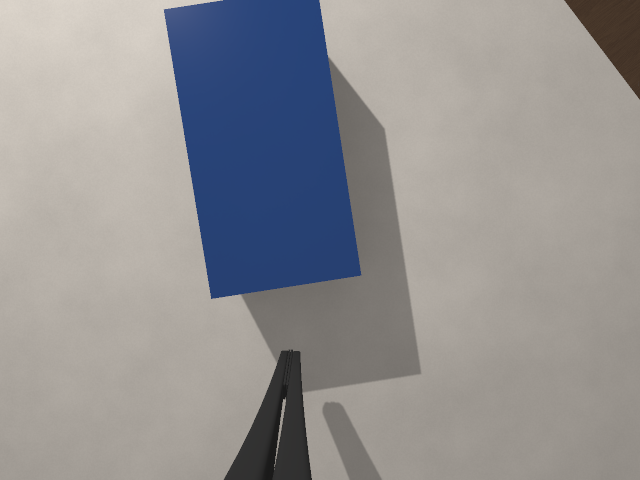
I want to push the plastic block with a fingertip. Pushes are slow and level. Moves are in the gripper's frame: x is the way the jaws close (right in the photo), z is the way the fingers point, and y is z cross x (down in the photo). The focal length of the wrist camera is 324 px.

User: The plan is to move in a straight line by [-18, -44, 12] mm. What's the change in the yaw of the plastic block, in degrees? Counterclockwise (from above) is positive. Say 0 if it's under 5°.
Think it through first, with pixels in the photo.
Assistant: The push goes from [290, 356] to [250, 247].
In the photo, it goes mostly up.
The center of mass is at [270, 155].
The push's line passes left of the center of mass.
Pushing up, left of the center of mass, turns it clockwise.
Answer: -8

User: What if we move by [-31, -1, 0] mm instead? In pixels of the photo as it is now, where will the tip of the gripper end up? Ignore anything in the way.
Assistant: [217, 351]
